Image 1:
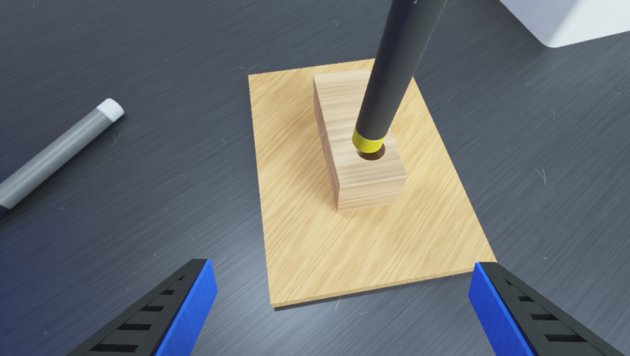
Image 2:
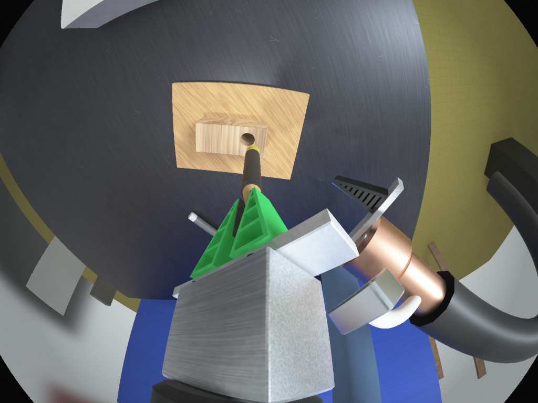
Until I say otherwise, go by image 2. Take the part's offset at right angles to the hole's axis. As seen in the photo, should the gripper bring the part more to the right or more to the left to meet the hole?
It should bring it more to the left.
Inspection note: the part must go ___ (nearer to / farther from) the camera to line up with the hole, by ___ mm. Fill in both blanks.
Nearer to, 5.0 mm
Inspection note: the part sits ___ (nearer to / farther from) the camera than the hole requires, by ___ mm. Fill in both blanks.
Farther from, 5.0 mm
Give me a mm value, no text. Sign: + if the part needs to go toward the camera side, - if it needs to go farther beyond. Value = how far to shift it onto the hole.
5.0
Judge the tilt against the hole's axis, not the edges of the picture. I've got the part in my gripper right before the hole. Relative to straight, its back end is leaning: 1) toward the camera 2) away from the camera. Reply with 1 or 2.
1
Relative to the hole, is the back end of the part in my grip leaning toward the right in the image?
Yes
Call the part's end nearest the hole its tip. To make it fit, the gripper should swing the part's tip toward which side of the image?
Right
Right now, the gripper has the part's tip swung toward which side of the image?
Left
